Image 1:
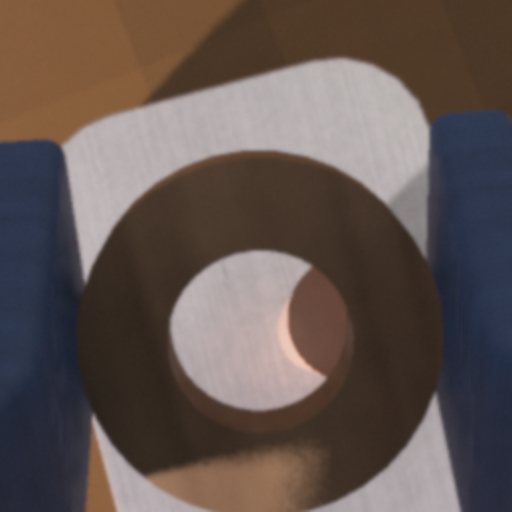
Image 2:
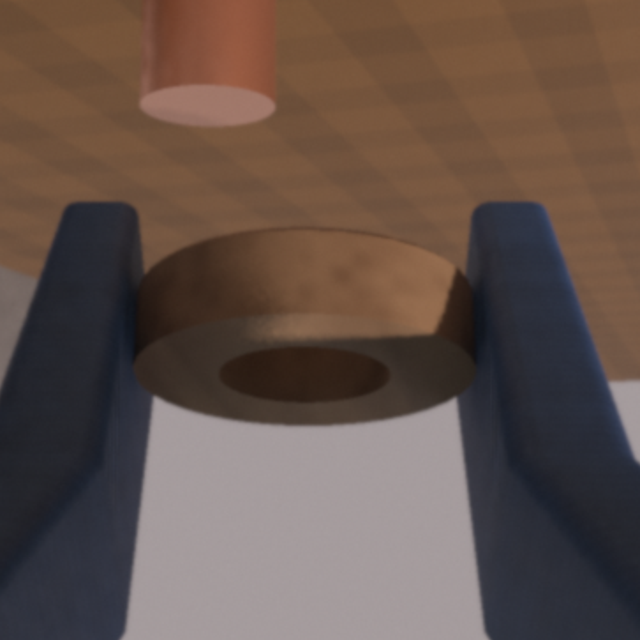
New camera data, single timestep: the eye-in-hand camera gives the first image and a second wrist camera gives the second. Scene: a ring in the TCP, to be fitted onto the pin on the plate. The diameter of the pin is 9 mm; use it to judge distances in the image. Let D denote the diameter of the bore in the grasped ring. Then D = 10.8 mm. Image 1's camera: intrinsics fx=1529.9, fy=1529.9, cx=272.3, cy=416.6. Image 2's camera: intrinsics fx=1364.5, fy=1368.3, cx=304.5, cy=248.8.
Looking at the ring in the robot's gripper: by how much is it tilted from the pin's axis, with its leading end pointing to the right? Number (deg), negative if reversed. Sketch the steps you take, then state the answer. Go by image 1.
Leading end at (258, 325)
10 mm back along its center line: (262, 360)
If it were straight, that would be at (258, 321)
The difference has a component of 3.8 px to the right
At about 18.19 px/mm, that's 3.8 / 18.19 = 0.2 mm
Its back end leans asin(0.2 / 10) = 1° that way, so its leading end points to the left
Answer: -1

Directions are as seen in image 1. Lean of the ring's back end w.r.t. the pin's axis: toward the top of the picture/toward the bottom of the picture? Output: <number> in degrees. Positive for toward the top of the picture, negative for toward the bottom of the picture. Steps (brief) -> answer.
Leading end at (258, 325)
10 mm back along its center line: (262, 360)
If it were straight, that would be at (258, 321)
The difference has a component of 39.2 px toward the bottom of the picture
At about 18.22 px/mm, that's 39.2 / 18.22 = 2.2 mm
Its back end leans asin(2.2 / 10) = 13° that way, so its leading end points toward the top of the picture
Answer: -13

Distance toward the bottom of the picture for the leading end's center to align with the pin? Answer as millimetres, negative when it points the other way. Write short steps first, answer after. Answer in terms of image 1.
Leading end at (258, 325), pin at (351, 317)
Gap along the axis ≈ 12.7 mm
Pushed straight on, it lands at (259, 328)
Its miss has a component of 10.3 px toward the bottom of the picture
Scale that way ≈ 14.37 px/mm
Offset = 10.3 / 14.37 = 0.7 mm
Answer: -0.7
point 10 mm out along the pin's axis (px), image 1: (360, 314)
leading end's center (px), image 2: (305, 295)
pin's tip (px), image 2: (207, 106)
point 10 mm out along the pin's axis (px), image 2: (205, 255)
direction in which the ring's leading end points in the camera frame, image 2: [0.01, -0.91, 0.41]
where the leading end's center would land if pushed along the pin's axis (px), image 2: (305, 105)

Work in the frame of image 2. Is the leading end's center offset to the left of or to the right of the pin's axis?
right

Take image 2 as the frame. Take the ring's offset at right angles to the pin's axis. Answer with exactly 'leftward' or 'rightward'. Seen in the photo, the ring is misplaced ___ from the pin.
rightward
